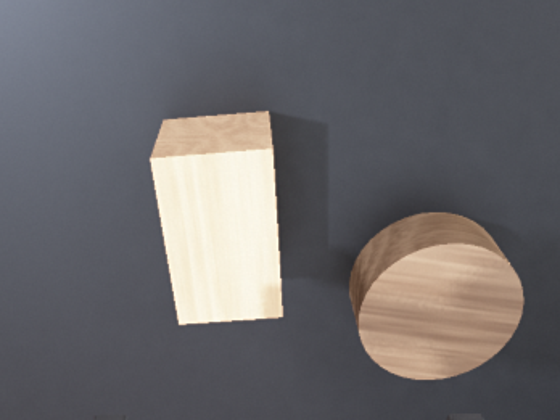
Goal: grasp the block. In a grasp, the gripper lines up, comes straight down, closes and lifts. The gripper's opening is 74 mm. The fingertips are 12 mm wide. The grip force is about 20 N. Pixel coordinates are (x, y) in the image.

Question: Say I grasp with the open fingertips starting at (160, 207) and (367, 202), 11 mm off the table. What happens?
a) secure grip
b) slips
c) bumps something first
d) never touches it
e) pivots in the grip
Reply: a
